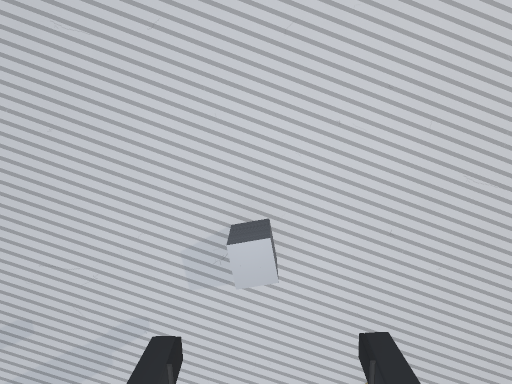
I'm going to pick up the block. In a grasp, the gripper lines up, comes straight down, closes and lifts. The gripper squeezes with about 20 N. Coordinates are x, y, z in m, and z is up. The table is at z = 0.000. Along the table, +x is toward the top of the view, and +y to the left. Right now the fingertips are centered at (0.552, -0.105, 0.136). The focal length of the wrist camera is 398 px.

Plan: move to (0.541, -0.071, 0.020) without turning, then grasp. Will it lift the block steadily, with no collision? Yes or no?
No

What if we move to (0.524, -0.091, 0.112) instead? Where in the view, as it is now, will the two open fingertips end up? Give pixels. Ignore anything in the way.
(165, 366) and (311, 363)

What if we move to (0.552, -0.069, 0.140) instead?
(84, 352) and (262, 349)
